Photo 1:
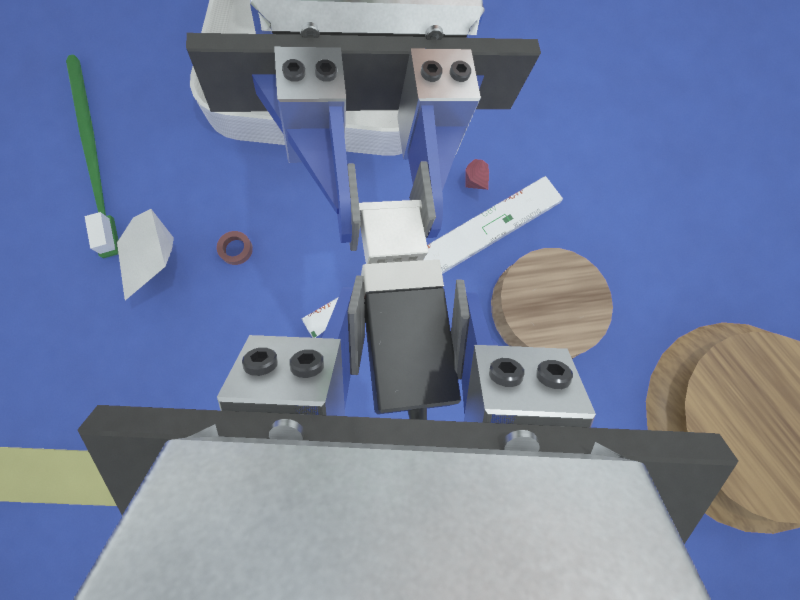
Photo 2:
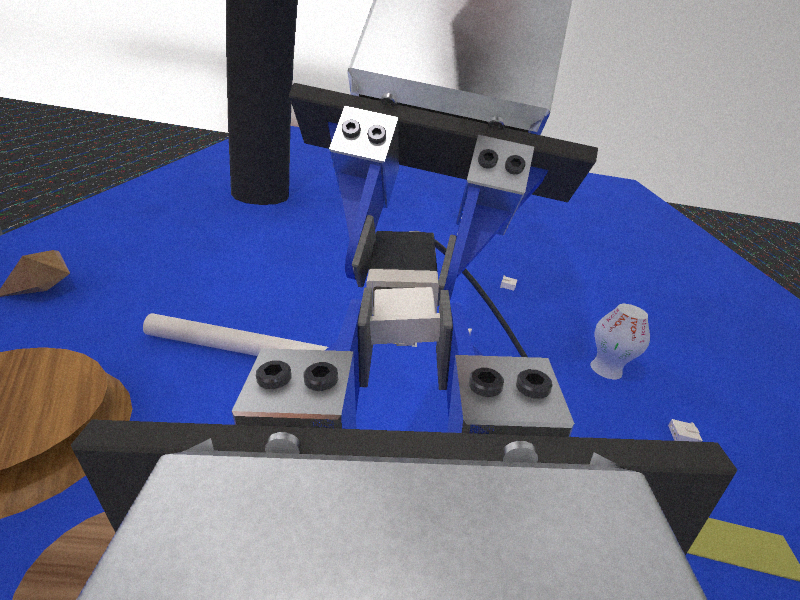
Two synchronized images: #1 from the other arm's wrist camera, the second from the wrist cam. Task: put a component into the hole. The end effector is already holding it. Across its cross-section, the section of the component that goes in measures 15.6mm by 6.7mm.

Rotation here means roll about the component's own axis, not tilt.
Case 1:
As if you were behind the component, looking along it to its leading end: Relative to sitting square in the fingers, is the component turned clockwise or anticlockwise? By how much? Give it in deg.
Anticlockwise, 4°
